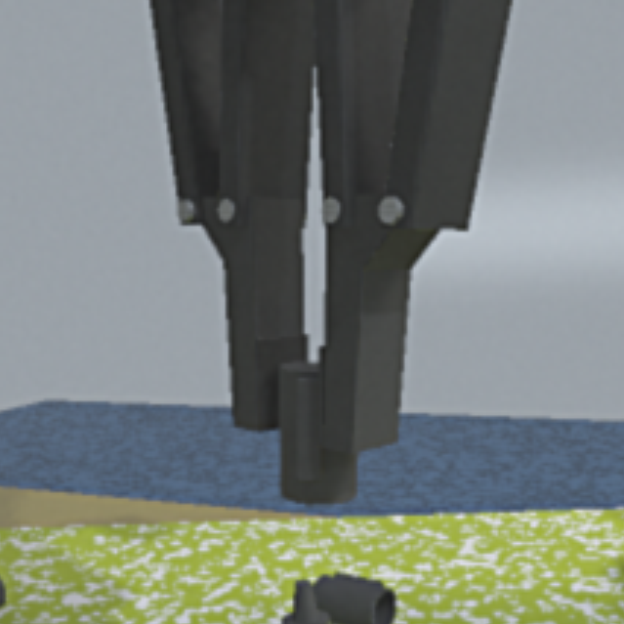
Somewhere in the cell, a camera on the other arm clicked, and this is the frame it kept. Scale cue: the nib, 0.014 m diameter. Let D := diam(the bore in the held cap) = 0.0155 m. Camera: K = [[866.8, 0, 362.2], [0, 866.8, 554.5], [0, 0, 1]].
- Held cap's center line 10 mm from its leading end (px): (319, 454)
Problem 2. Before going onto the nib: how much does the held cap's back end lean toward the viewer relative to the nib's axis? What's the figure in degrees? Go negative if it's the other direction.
0
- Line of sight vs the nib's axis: 69 degrees
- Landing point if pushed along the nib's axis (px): (324, 584)
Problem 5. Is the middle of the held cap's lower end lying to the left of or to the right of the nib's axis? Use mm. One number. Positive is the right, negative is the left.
6
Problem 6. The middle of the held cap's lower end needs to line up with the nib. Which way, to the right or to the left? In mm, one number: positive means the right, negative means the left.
-6
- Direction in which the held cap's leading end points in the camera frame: [-0.02, 0.94, 0.34]
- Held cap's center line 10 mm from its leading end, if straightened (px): (316, 454)
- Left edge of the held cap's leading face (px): (280, 494)
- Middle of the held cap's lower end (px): (318, 494)
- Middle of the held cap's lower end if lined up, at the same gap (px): (296, 493)
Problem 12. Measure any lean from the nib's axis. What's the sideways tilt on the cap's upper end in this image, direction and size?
Right, 4°
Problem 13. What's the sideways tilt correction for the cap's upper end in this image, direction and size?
Left, 4°
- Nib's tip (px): (302, 582)
